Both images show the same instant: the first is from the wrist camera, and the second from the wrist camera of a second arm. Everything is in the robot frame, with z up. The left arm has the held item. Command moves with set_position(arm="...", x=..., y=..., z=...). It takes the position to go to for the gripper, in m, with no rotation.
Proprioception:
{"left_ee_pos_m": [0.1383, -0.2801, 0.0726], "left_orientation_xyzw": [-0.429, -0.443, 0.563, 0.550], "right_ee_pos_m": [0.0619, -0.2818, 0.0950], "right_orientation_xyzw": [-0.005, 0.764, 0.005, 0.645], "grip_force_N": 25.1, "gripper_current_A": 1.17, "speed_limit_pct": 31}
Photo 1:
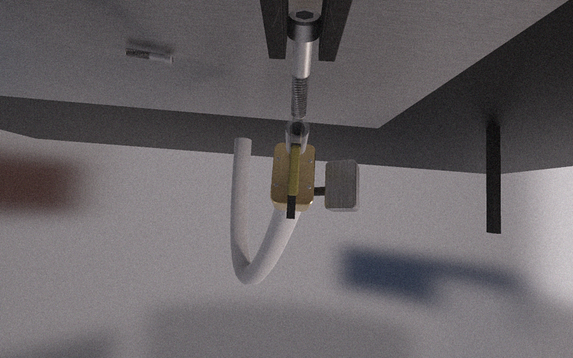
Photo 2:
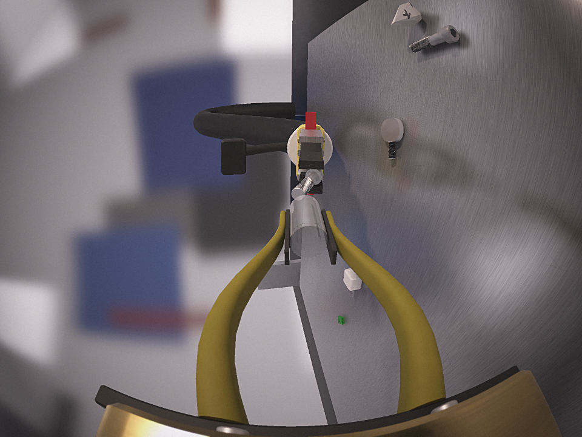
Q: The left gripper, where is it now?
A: [0.1383, -0.2801, 0.0726]

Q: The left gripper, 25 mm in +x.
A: set_position(arm="left", x=0.1633, y=-0.2801, z=0.0726)

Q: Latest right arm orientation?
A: [-0.005, 0.764, 0.005, 0.645]
